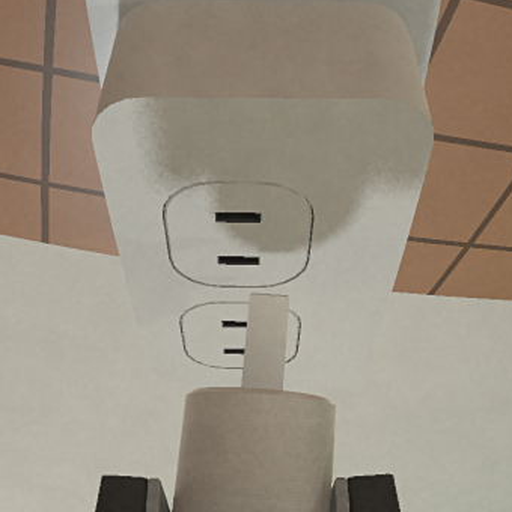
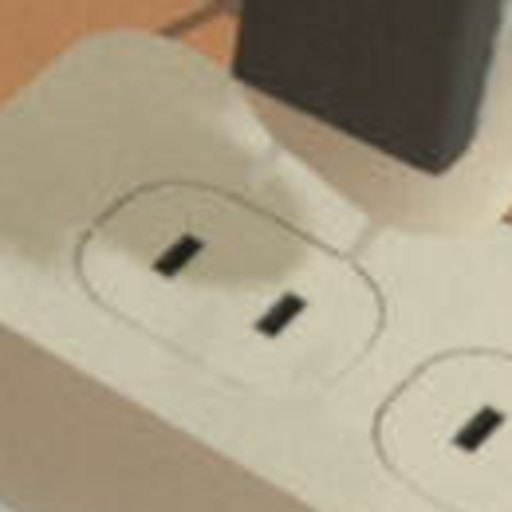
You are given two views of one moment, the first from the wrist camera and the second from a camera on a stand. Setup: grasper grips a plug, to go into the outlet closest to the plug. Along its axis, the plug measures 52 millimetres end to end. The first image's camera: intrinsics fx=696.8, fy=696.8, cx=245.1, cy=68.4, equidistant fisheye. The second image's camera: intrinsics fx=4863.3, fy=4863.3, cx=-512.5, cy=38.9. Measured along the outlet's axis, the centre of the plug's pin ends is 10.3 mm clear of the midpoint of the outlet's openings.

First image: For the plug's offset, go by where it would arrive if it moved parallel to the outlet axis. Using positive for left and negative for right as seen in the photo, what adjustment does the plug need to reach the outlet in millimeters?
+5.3 mm
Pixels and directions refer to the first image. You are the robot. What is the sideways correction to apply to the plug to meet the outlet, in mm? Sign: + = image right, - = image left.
-5.3 mm
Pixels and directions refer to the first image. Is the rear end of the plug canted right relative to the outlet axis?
No
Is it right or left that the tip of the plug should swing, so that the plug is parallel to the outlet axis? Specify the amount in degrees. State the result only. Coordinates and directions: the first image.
Left, 4°
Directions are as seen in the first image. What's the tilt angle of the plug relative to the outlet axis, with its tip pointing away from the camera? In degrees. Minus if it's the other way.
-15
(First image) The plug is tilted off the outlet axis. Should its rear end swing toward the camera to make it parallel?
Yes
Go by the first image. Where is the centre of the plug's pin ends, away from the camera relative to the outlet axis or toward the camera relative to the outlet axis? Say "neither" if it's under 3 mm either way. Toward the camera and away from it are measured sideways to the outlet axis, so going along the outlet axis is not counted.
Away
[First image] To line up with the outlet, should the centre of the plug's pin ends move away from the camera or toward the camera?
Toward
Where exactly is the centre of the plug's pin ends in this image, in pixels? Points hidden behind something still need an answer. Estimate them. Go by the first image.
[269, 305]
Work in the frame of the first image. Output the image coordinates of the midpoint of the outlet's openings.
[238, 240]
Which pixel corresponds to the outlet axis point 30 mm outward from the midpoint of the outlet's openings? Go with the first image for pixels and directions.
[233, 401]
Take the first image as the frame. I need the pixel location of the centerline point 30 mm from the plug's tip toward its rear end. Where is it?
[254, 482]
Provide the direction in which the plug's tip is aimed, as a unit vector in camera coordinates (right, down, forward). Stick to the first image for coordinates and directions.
[0.09, -0.81, 0.58]
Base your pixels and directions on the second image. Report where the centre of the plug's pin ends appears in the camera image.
[313, 209]
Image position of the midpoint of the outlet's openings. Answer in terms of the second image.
[229, 285]
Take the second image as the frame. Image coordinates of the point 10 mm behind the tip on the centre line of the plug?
[350, 156]
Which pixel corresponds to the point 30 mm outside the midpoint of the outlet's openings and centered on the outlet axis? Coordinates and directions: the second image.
[287, 70]
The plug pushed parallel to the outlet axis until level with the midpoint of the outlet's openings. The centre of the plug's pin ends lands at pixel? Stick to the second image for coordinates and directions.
[293, 281]
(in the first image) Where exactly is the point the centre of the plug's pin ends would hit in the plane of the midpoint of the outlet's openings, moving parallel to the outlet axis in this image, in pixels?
[268, 255]
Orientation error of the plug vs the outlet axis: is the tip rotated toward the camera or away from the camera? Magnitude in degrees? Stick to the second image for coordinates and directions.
Away, 9°
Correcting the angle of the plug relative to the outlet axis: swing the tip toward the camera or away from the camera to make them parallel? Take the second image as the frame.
Toward
